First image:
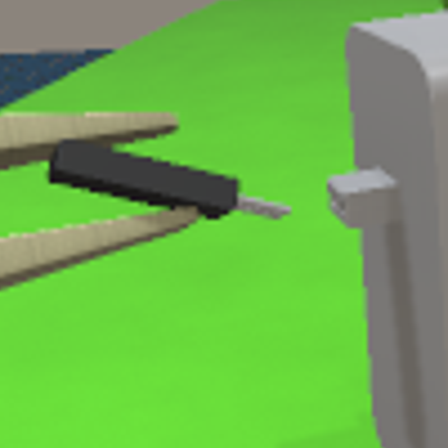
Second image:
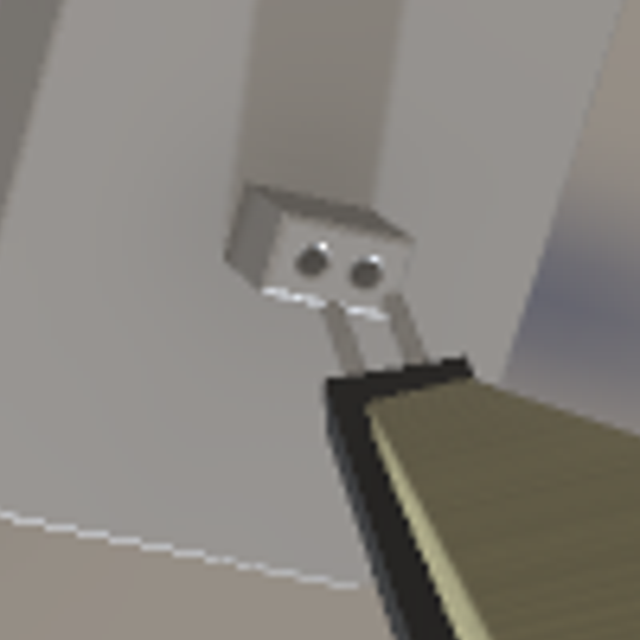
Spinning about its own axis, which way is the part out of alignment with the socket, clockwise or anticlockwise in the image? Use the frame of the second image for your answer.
It's out anticlockwise.
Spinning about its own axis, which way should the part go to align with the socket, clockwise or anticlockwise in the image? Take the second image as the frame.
It should go clockwise.
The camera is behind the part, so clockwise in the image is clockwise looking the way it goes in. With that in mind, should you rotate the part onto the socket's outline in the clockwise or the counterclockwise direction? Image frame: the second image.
Rotate it in the clockwise direction.
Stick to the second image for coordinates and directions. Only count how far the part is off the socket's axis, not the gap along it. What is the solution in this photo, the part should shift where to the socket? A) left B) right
B
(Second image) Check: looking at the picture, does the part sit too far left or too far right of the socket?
Too far left
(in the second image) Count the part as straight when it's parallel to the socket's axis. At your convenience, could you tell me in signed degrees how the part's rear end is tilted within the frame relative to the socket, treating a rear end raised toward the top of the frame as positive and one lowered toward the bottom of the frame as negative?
-22°
